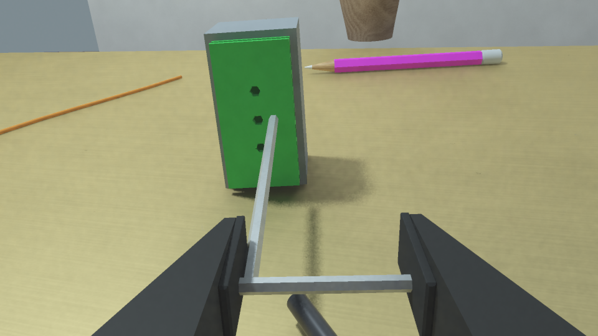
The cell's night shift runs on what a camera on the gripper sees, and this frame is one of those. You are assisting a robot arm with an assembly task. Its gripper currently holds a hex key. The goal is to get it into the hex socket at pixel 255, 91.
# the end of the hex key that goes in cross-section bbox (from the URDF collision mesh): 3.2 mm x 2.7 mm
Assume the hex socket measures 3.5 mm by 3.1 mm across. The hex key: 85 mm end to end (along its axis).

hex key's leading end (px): (273, 118)
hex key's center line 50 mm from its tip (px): (262, 194)
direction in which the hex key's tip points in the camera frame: [0.01, -0.45, 0.89]
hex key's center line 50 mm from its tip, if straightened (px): (258, 184)
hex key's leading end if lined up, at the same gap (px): (252, 96)
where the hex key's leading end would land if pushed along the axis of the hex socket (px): (275, 112)

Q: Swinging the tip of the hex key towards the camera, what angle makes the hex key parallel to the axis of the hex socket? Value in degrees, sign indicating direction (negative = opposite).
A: -2.4

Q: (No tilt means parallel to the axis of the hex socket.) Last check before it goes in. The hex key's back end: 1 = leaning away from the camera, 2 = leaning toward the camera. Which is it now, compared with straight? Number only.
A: 1

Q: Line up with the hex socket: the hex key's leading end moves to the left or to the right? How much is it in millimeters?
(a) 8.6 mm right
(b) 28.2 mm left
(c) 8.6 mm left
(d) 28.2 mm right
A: c

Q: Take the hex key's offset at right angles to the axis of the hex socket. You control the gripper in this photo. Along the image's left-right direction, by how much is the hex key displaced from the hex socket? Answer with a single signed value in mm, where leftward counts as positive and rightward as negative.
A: -8.6 mm

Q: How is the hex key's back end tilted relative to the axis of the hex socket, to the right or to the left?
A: right

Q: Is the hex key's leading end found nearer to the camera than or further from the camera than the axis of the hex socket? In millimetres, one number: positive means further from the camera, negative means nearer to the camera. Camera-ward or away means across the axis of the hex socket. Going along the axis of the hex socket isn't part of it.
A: 4.9

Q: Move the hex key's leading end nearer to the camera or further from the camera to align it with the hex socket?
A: nearer
